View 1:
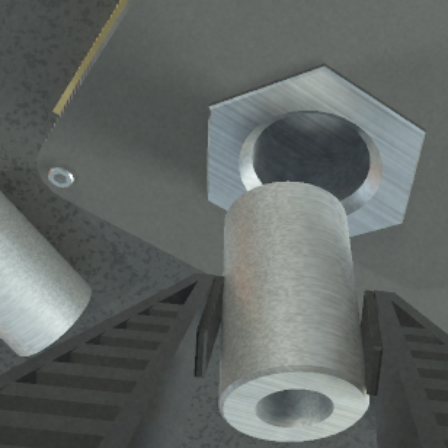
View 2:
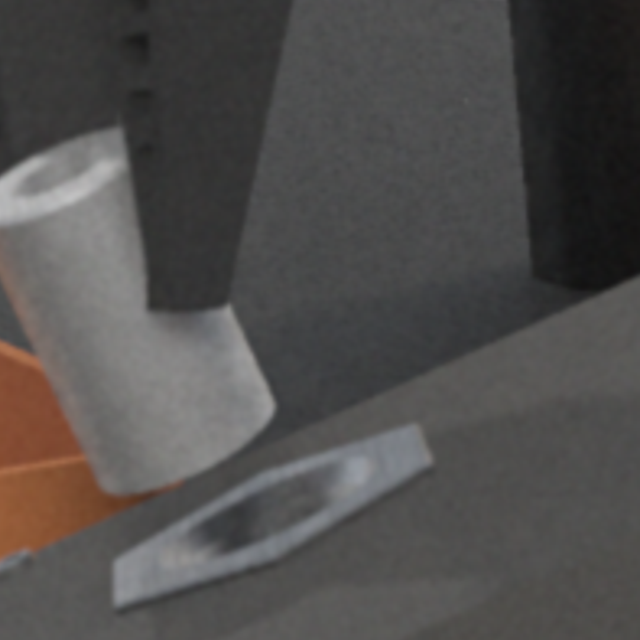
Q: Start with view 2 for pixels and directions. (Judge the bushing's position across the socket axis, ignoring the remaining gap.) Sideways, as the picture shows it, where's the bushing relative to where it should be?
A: Too far left

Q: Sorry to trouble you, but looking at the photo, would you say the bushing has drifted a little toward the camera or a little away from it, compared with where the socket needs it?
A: away

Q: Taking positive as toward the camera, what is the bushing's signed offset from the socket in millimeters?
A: -1 mm

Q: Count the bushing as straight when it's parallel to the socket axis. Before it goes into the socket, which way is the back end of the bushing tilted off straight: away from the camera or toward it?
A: The back end is tilted 8° toward the camera.

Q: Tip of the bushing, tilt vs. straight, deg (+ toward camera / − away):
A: -8°

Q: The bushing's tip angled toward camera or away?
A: away
